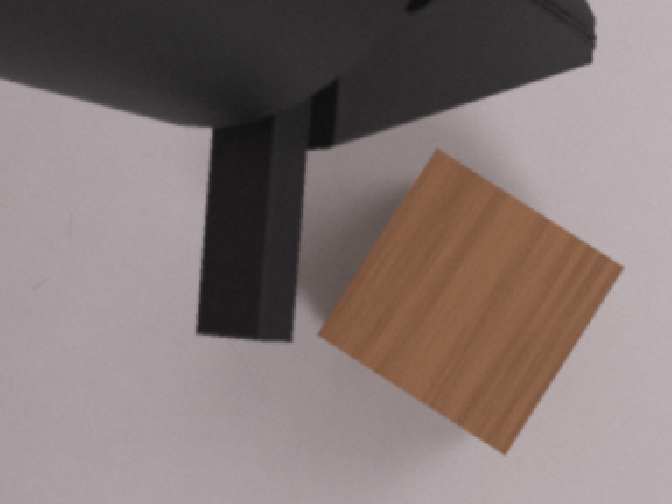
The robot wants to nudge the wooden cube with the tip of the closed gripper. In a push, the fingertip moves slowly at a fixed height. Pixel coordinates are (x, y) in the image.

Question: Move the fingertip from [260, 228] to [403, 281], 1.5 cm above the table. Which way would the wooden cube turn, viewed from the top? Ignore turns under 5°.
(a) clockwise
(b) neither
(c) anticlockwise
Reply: b
